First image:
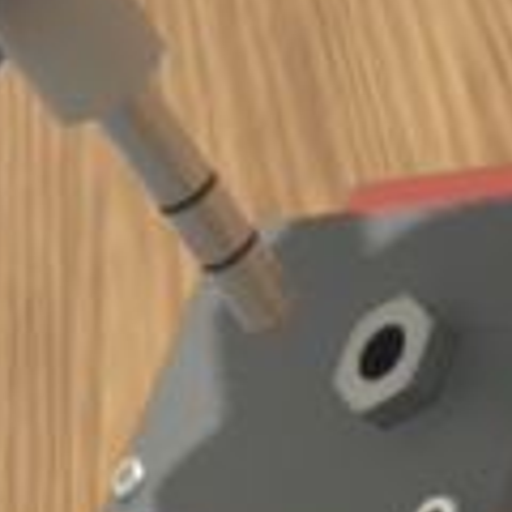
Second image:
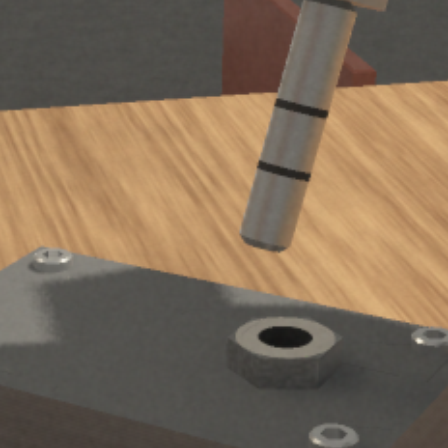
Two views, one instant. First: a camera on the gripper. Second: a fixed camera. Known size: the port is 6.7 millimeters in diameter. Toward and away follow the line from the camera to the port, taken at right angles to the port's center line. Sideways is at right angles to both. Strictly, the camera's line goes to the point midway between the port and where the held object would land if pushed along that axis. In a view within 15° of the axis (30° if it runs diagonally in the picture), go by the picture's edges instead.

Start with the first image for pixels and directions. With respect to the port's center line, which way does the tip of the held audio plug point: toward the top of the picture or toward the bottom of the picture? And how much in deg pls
20° down
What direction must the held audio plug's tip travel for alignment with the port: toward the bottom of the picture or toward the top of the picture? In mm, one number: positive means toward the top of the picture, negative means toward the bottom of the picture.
2.5
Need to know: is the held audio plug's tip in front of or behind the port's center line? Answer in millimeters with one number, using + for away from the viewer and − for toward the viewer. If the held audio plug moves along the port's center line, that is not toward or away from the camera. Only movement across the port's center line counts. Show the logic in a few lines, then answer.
The first image: tip at (275, 316), port at (381, 352)
The second image: tip at (262, 247), port at (285, 337)
Let g be the gap along the axis, d the offset away from the first image's camera, and s the offset downward in the first image
s ≈ 2.5 mm
In the first image it looks 10.8 mm out along the axis: 0.81 g + 0.58 d - 0.01 s = 10.8
In the second image it looks -3.1 mm across the axis (right is positive): -0.73 d - 0.68 s = -3.1
Solving: g = 12.0 mm, d = 1.9 mm
Answer: 1.9
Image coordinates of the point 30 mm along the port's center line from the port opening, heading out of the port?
(158, 213)
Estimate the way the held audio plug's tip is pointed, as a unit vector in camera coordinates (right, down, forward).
[0.57, 0.67, 0.47]
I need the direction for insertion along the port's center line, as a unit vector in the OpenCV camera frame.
[0.80, 0.40, 0.45]
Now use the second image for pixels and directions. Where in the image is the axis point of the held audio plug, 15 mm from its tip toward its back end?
(296, 124)
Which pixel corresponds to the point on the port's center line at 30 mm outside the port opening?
(295, 100)
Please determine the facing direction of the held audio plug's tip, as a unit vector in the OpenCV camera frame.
[-0.23, 0.95, 0.22]
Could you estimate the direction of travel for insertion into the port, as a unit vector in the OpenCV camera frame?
[0.04, 0.90, 0.43]
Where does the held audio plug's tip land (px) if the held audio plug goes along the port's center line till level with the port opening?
(259, 337)
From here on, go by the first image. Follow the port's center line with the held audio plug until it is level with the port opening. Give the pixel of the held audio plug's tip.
(359, 367)
